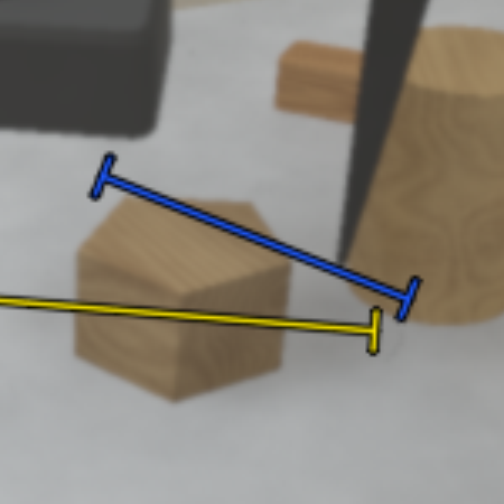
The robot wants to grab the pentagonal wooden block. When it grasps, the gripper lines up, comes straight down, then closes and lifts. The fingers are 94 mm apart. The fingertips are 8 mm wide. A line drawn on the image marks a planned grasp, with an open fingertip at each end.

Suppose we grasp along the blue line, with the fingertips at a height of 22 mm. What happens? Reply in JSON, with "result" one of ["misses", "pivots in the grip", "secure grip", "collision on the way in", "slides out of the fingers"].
{"result": "slides out of the fingers"}
